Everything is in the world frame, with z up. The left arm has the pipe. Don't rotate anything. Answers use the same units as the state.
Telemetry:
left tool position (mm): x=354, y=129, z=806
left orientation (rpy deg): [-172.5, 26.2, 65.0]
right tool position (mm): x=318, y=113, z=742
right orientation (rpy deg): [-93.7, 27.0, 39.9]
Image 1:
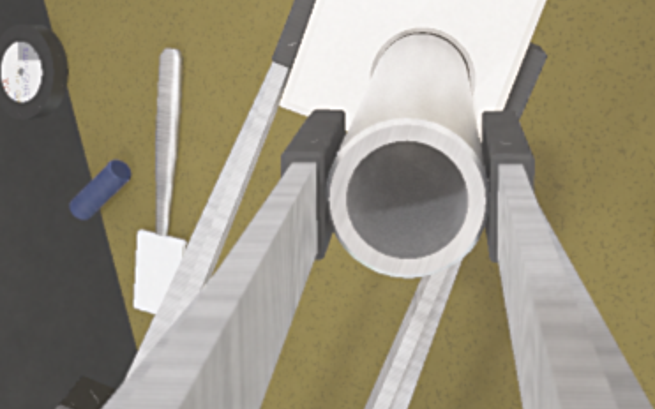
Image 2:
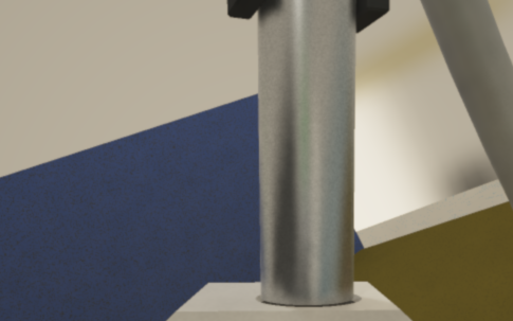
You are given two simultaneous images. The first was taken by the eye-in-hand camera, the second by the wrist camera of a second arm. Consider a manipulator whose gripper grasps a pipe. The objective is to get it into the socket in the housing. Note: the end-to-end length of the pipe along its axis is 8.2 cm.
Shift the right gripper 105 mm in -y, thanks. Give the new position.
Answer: x=318, y=8, z=742
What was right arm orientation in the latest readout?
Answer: [-93.7, 27.0, 39.9]
